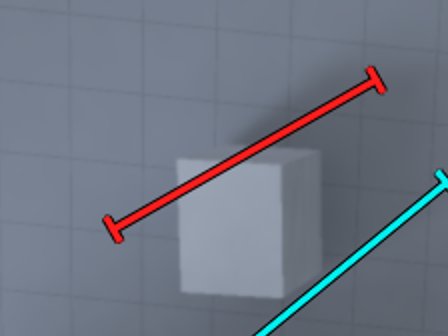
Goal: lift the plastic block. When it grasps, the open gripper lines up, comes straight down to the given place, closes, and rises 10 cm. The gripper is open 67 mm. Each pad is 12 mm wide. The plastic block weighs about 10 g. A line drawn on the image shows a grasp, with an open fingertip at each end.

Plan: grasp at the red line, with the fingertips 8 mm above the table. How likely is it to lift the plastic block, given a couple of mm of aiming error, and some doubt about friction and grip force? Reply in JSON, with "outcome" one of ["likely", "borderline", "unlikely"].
{"outcome": "unlikely"}
